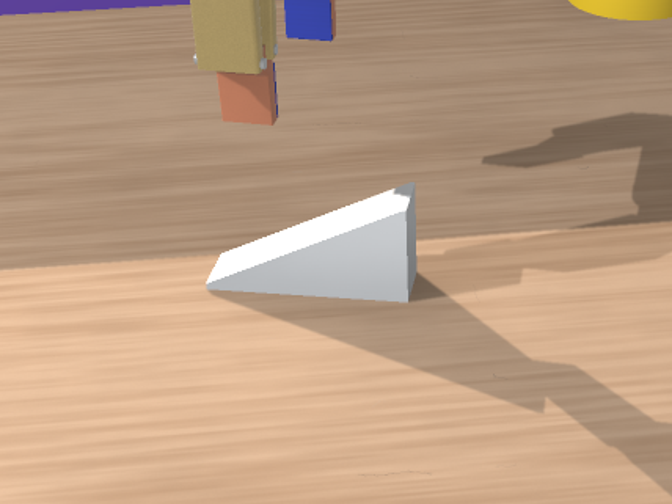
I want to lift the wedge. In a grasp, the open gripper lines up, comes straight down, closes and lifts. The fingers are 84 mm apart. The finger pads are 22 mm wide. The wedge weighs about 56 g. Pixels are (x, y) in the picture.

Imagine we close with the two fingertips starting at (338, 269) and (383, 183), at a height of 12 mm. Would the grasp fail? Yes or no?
Yes
